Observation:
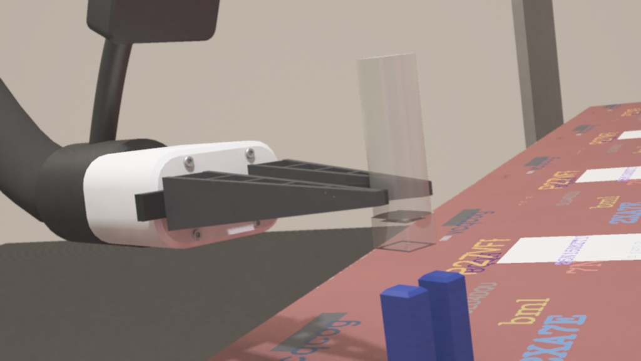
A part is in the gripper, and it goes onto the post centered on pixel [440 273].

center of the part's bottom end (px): (405, 246)
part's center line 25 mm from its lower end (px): (398, 179)
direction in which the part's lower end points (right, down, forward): [0.12, 0.99, 0.13]
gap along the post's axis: 8.8 mm
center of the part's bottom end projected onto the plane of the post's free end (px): (408, 269)
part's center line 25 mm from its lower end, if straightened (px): (397, 179)
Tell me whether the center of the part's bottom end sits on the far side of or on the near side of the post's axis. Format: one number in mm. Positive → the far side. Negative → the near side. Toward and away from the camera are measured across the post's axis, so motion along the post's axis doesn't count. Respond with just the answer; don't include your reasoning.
11.9
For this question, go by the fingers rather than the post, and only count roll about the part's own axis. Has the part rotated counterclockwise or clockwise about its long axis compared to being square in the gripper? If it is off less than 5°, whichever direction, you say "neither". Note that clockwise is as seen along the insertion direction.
neither
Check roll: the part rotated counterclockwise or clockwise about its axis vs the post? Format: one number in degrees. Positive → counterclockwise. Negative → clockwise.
-2.2
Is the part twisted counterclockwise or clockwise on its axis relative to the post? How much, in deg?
clockwise, 2.2°
